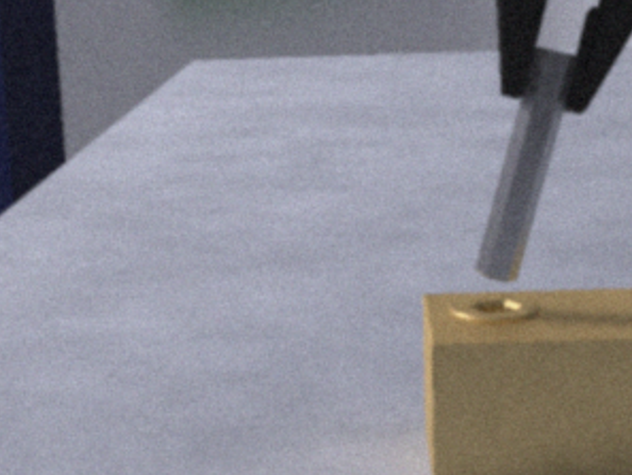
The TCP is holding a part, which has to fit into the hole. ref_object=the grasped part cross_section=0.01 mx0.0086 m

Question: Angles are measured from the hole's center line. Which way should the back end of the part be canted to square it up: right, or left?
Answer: It should be canted left.

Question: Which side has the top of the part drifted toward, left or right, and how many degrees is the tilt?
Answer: Right, 15°

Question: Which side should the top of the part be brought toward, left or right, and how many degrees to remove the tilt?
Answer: Left, 15°
